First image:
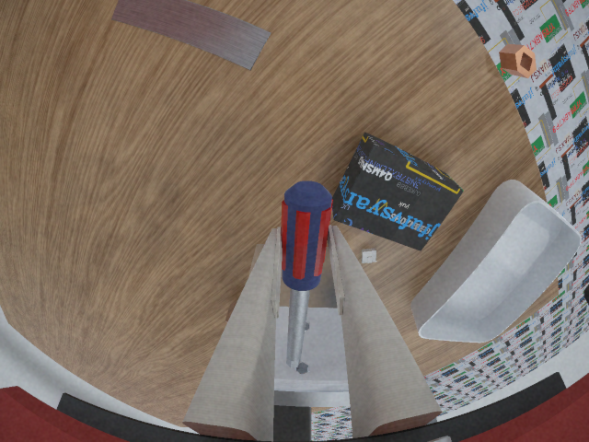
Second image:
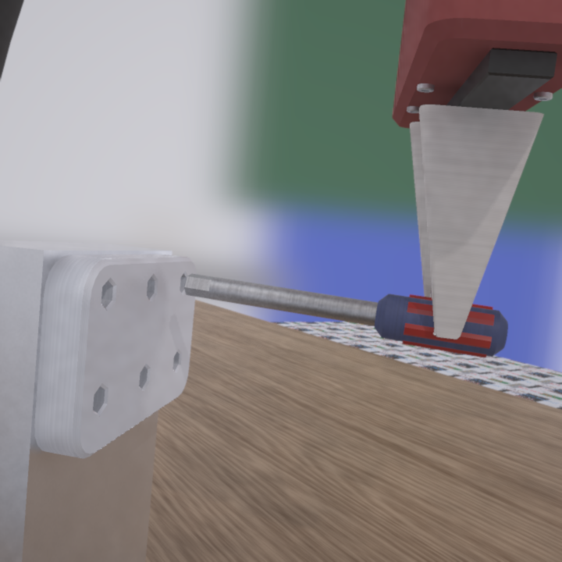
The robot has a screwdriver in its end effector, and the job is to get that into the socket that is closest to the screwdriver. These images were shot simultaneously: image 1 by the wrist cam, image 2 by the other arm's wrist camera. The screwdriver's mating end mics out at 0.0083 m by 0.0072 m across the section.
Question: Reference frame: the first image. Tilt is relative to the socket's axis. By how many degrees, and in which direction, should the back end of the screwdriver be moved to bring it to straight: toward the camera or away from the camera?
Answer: 2°, toward the camera
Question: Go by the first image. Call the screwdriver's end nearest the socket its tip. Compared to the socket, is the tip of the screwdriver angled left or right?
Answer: Left.
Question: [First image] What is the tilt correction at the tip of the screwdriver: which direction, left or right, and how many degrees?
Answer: Right, 2°
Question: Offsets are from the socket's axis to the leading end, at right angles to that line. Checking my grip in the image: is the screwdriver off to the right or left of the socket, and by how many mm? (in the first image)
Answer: Left, 6 mm
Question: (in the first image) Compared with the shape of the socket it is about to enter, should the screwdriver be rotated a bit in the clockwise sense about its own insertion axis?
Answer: No
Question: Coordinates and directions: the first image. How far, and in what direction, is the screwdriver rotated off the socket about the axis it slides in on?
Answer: 18 degrees clockwise
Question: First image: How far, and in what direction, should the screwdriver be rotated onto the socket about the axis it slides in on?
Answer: 18 degrees counterclockwise
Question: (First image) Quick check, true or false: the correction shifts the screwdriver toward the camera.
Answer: False
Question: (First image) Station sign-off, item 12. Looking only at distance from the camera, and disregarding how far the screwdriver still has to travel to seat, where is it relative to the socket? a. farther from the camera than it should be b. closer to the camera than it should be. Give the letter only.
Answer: b
